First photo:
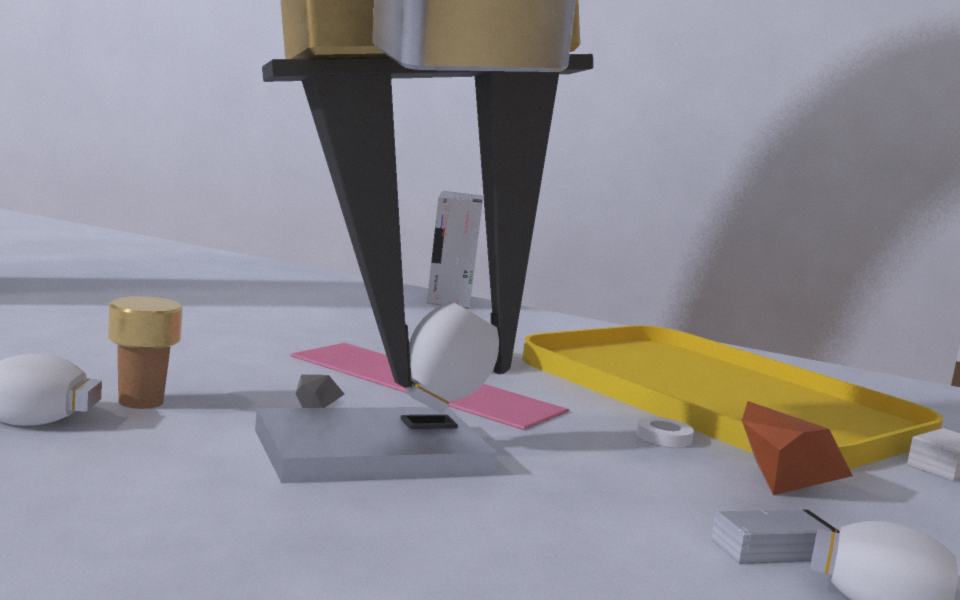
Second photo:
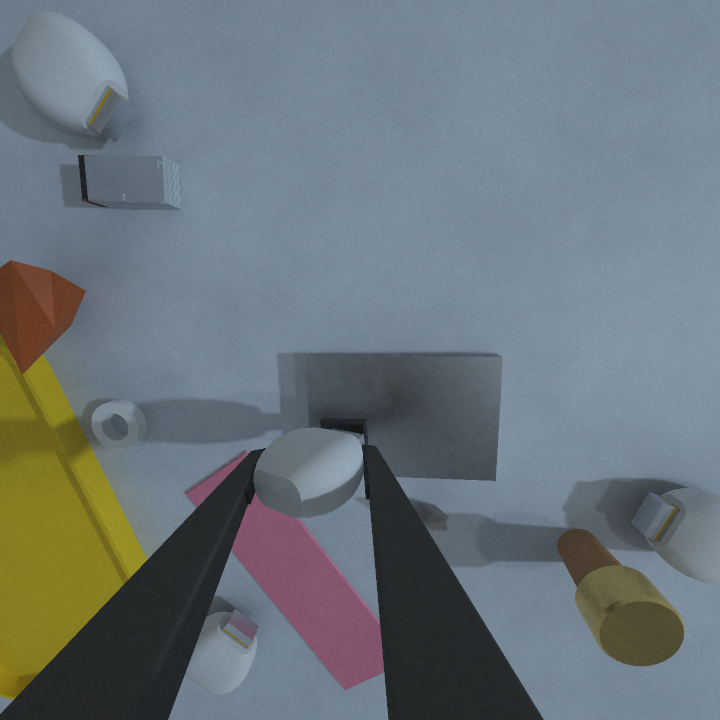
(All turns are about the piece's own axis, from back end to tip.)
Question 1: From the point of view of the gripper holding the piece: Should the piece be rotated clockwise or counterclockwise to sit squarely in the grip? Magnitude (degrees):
Clockwise, 4°
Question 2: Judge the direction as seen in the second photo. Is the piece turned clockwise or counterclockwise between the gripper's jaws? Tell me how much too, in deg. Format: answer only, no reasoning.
Counterclockwise, 4°
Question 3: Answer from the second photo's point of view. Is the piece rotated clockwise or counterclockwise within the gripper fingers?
Counterclockwise
